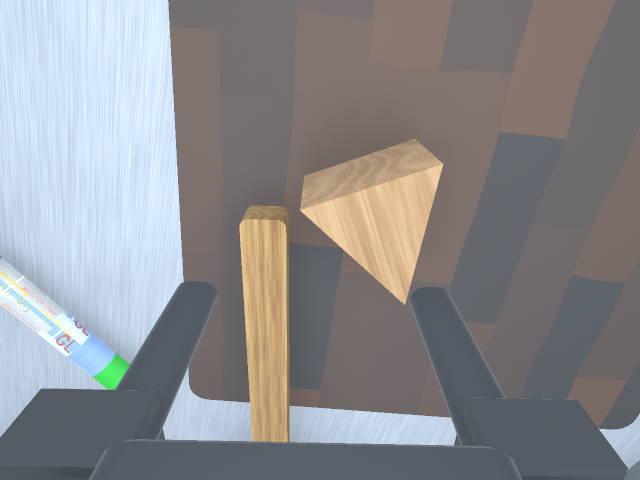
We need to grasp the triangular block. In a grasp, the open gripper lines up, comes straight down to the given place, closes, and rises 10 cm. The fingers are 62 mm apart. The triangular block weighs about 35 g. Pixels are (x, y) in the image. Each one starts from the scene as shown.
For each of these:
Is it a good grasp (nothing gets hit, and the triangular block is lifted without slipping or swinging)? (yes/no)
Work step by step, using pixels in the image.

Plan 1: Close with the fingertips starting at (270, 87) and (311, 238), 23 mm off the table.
Way in: clear.
The fingers overlap it by 21 mm from their tips.
They only catch its edge, so the first finger pushes it aside.
Answer: no

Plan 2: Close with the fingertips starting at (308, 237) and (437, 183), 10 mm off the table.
Way in: a finger hits the hammer at (284, 253).
Answer: no
